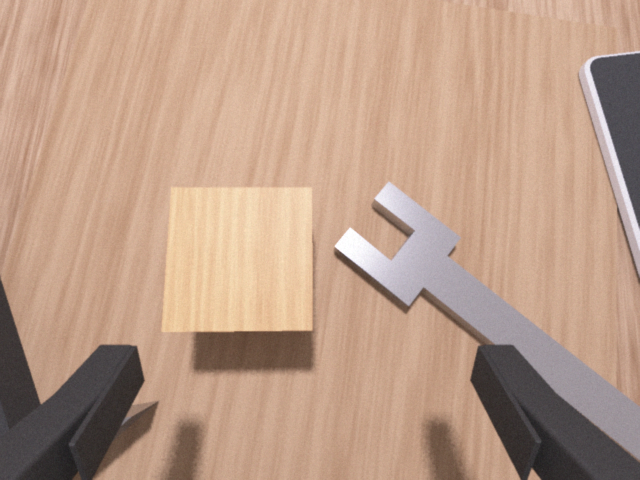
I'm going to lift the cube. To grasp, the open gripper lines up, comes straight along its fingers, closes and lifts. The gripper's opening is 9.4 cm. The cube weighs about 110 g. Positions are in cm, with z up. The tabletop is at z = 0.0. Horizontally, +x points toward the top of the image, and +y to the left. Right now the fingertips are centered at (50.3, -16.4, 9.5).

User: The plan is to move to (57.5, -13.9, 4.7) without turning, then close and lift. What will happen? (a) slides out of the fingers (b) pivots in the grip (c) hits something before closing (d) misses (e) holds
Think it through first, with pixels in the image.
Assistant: Open fingertips: (146, 177) and (360, 179)
Their height above the table: 4.7 cm
Way in: clear.
The fingers overlap it by 1.7 cm from their tips.
Width at the pads: 5.7 cm
Once gripped, the pads press on it head-on.
Weight: about 110 g
Center of mass: (250, 265)
The pads can hold that.
Answer: e

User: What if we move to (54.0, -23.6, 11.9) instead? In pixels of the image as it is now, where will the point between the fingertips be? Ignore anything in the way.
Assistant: (603, 217)

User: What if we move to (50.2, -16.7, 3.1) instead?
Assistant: (314, 347)

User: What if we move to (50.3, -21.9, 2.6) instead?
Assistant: (426, 343)

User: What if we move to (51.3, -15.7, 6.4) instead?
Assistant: (288, 323)

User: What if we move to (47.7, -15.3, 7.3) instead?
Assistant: (274, 434)

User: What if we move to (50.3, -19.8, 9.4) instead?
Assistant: (426, 361)
